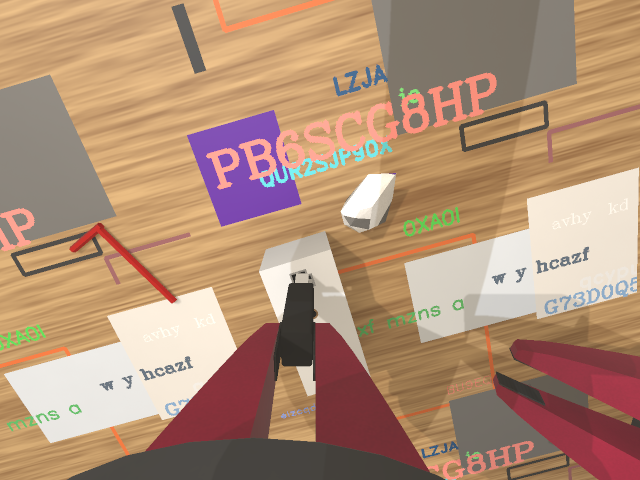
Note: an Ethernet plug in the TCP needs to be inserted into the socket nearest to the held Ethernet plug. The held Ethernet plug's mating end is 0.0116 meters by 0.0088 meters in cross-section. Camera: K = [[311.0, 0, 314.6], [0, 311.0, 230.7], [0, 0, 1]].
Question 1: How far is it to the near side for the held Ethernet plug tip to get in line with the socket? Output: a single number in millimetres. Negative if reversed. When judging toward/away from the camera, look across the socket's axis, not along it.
-1

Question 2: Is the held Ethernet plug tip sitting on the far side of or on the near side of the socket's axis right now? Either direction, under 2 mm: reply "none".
none

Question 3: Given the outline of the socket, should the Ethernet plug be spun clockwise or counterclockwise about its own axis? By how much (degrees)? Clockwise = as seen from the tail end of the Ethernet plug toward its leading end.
Counterclockwise, 17 deg

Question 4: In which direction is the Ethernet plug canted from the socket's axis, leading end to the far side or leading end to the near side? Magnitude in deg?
Near side, 1 deg
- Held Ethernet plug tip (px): (302, 283)
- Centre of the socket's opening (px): (301, 283)
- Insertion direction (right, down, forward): [-0.05, -0.27, 0.96]
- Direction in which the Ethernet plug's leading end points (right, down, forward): [0.00, -0.28, 0.96]
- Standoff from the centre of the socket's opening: 1 mm
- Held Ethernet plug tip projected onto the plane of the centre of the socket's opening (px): (302, 282)
